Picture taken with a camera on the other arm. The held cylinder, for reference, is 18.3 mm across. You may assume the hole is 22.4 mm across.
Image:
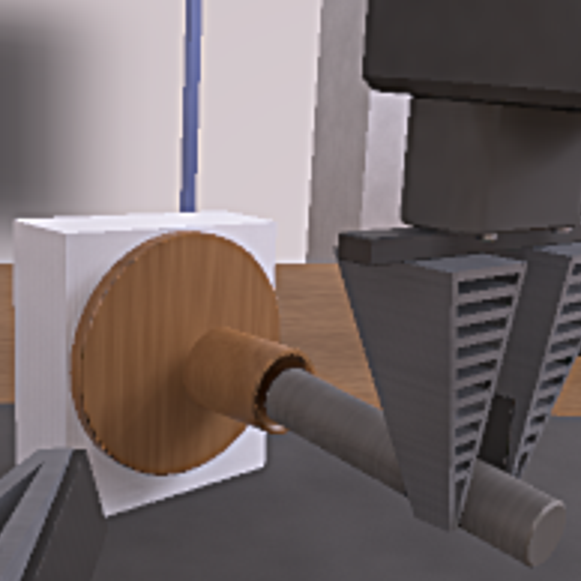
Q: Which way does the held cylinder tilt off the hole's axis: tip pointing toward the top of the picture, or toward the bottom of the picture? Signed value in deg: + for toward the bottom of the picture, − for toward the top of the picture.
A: -6
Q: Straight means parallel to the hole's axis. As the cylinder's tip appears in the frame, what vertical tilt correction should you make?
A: Tip tilted down
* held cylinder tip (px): (286, 394)
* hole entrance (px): (285, 392)
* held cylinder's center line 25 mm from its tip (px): (342, 425)
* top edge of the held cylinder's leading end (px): (297, 370)
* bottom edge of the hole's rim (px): (273, 425)
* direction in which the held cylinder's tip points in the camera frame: [-0.74, -0.33, 0.59]
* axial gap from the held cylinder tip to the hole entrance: 3.2 mm
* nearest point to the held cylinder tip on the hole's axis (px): (292, 394)
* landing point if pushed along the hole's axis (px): (279, 392)
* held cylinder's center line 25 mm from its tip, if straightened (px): (345, 415)
